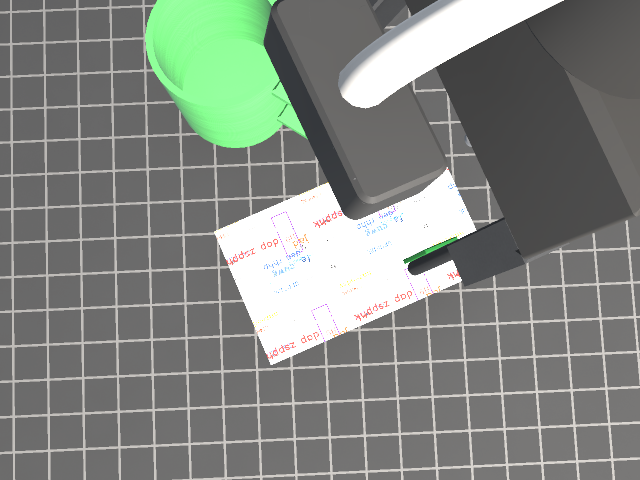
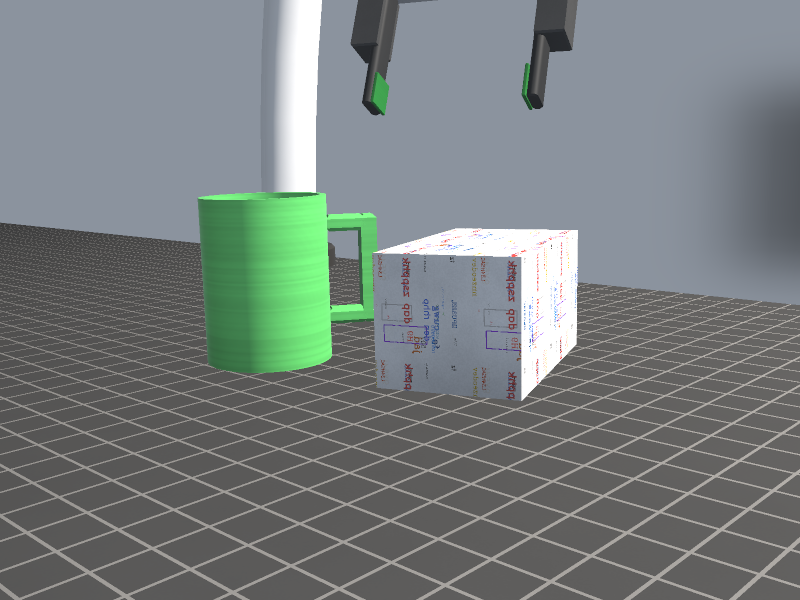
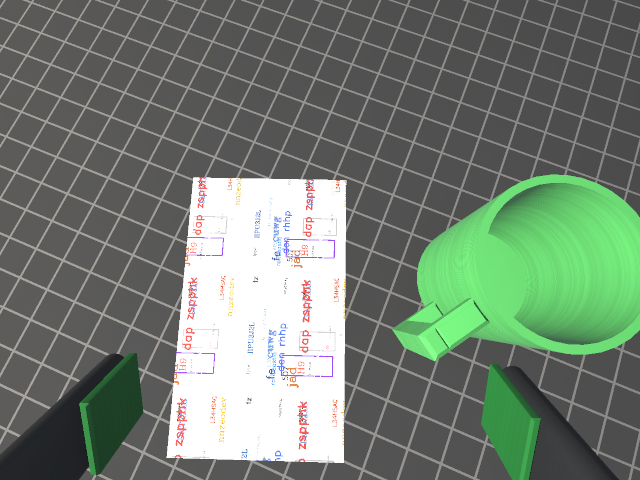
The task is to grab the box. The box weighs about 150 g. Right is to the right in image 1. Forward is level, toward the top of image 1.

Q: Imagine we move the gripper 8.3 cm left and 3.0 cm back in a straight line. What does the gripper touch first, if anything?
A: Nothing
